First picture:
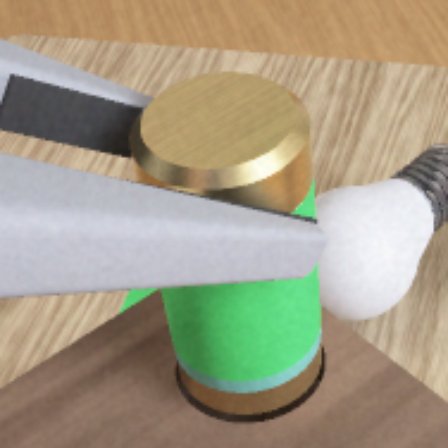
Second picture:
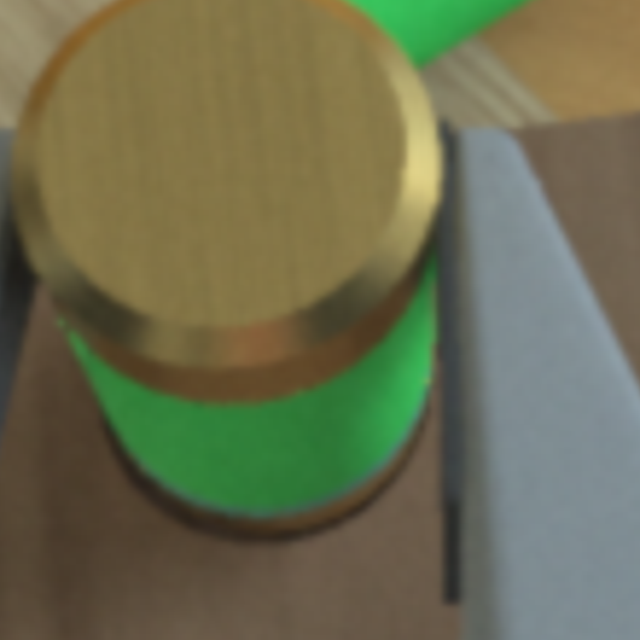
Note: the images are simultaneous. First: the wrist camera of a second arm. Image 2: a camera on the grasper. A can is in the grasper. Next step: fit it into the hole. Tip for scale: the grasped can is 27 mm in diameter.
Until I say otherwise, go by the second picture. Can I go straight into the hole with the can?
Yes. It's lined up and straight, so guide it straight in.
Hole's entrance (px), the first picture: (250, 363)
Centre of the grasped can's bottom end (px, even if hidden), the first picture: (251, 365)
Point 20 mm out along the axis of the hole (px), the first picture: (239, 287)
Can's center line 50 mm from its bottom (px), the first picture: (221, 142)
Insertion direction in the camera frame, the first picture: [0.09, 0.58, 0.81]
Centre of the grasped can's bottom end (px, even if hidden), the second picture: (271, 379)
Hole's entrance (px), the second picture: (264, 378)
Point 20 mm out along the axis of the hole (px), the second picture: (249, 309)
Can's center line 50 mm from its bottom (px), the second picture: (227, 173)
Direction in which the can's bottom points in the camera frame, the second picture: [0.00, 0.35, 0.94]
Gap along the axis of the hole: 0 mm
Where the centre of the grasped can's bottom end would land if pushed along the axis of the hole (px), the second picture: (271, 379)
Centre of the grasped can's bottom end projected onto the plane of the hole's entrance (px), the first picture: (251, 366)
